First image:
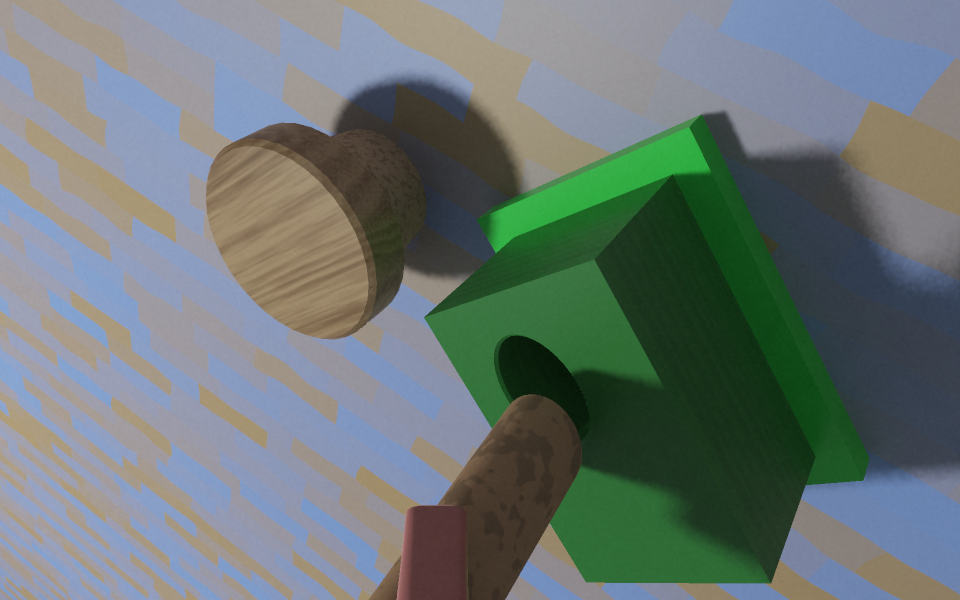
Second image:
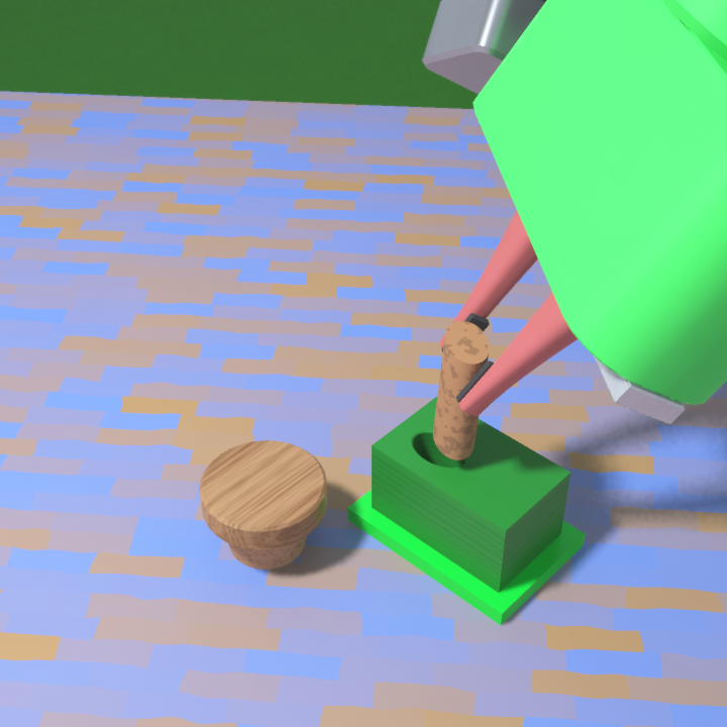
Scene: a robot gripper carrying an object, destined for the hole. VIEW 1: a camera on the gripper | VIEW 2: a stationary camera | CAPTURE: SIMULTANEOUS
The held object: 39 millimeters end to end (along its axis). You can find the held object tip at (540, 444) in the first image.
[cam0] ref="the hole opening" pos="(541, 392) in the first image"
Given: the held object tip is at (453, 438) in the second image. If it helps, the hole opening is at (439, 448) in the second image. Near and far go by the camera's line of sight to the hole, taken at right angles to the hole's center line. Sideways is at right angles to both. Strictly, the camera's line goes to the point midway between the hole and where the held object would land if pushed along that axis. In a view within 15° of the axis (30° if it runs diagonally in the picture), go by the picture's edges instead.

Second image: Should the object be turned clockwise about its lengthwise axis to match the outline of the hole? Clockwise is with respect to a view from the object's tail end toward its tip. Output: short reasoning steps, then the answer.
Across its tip, its midline runs from (434, 439) to (472, 436)
Matched to the hole, that would run from (440, 448) to (466, 428)
So it's rolled about 38° clockwise
Answer: No

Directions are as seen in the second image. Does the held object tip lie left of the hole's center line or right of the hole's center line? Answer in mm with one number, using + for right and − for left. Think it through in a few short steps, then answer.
Tip at (453, 438), hole at (439, 448)
Gap along the axis ≈ 6.6 mm
Pushed straight in, it lands at (452, 453)
Its miss has a component of 13.4 px right
Scale that way ≈ 3.2 px/mm
Offset = 13.4 / 3.2 = 4.2 mm
Answer: 4.2

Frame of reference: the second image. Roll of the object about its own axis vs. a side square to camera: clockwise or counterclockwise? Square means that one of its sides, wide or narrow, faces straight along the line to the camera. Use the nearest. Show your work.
Across its tip, its midline runs from (434, 439) to (472, 436)
Square to the camera, that would run from (433, 435) to (473, 440)
So it's rolled about 18° counterclockwise
Answer: Counterclockwise

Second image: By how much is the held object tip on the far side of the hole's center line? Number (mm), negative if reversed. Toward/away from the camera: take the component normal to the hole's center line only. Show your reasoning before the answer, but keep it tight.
The second image: tip at (453, 438), hole at (439, 448)
The first image: tip at (540, 444), hole at (541, 392)
Let g be the gap along the axis, d the offset away from the second image's camera, and s the offset to the right in the second image
s ≈ 4.2 mm
In the second image it looks 3.5 mm out along the axis: 0.72 g + 0.69 d - 0.01 s = 3.5
In the first image it looks 5.6 mm out along the axis: 0.73 g - 0.67 d - 0.1 s = 5.6
Solving: g = 6.6 mm, d = -1.8 mm
Answer: -1.8

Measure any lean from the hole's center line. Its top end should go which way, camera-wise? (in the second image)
Away from the camera.

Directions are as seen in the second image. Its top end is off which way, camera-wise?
Toward the camera.

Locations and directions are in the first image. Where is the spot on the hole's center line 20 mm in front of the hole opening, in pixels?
(469, 481)

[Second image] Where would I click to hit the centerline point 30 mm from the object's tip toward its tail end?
(463, 366)

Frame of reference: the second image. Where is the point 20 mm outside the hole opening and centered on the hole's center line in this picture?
(442, 400)

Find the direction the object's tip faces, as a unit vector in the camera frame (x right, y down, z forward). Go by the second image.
[-0.05, 0.74, 0.67]

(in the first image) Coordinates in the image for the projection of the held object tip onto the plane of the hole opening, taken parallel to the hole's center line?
(561, 416)

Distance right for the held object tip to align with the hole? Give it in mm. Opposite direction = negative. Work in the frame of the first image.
-4.4

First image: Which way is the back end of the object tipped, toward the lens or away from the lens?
Away from the lens
